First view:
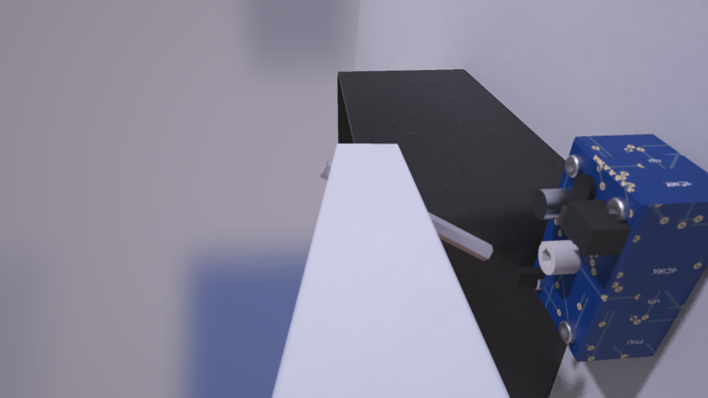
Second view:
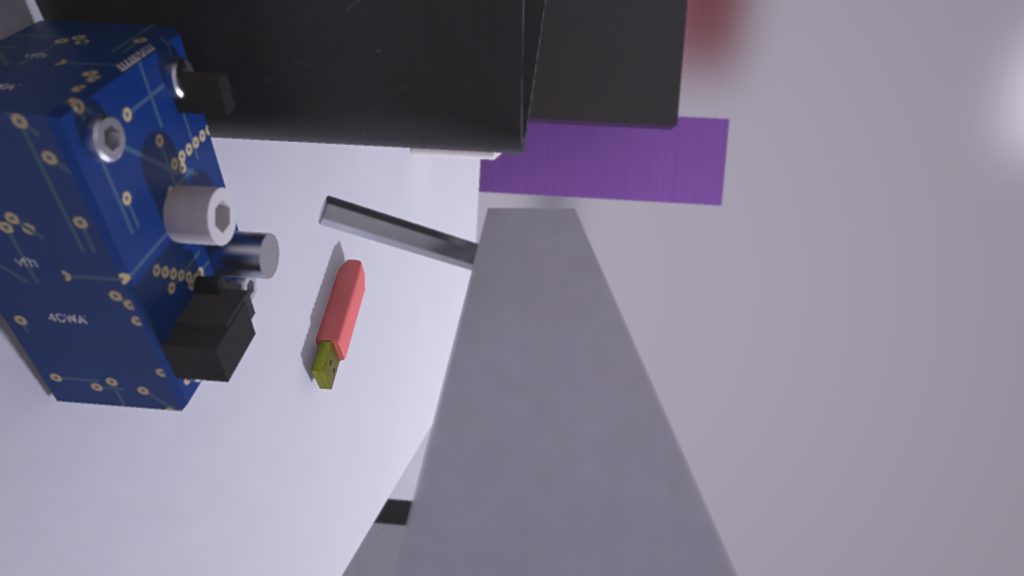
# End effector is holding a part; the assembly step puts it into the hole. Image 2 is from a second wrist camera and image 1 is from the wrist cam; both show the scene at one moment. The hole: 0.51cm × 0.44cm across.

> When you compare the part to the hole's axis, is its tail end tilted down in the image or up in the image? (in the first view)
up
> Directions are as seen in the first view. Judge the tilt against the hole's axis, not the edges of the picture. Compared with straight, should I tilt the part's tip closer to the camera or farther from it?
Closer to the camera.
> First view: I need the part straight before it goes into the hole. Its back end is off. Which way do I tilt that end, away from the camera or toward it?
Away from the camera.
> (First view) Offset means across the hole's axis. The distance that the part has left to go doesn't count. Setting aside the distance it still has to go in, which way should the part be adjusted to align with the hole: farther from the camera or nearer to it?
Nearer
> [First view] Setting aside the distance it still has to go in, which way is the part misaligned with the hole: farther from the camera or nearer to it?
Farther
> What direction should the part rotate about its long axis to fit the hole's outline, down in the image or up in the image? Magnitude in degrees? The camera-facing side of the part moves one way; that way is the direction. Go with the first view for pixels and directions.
3 degrees up
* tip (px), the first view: [488, 253]
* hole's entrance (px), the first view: [546, 258]
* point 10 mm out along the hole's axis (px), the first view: [509, 260]
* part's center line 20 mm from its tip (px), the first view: [423, 220]
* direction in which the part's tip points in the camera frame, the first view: [0.88, 0.45, 0.14]
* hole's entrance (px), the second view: [222, 216]
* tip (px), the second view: [322, 209]
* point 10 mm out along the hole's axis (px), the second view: [287, 220]
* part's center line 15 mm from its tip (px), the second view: [414, 238]
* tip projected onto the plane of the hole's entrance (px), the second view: [231, 203]
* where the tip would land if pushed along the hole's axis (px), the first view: [541, 250]
